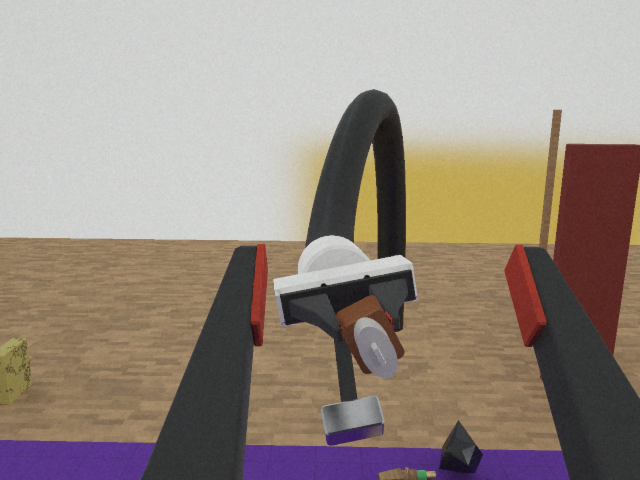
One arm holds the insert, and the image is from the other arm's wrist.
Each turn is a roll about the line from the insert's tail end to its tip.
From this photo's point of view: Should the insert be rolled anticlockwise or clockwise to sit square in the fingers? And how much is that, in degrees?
18° clockwise
